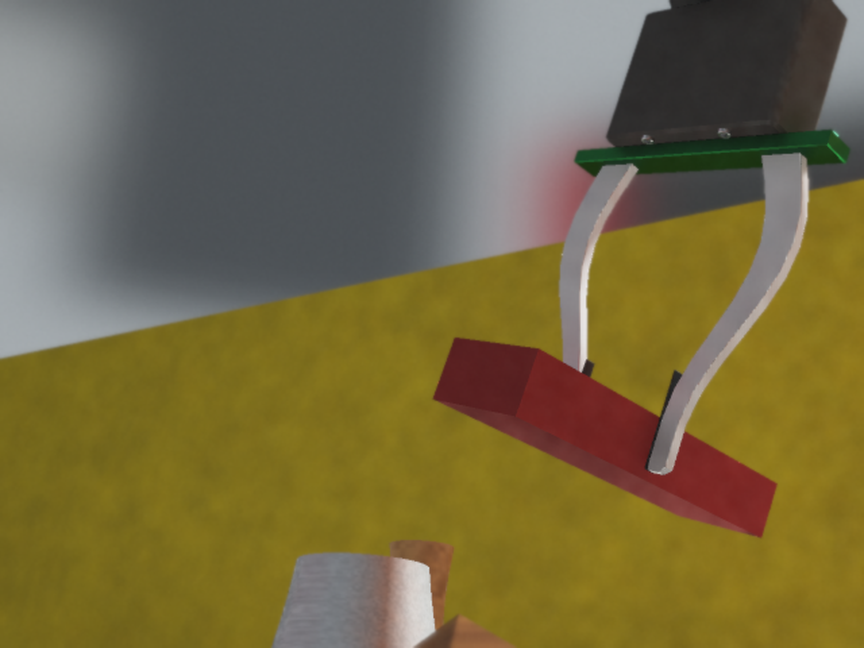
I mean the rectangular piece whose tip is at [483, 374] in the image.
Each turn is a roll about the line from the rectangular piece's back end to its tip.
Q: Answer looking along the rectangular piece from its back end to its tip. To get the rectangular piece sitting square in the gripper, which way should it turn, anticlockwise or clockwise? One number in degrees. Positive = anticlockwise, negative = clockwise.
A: -0.8

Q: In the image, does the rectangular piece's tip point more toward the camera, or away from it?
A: toward
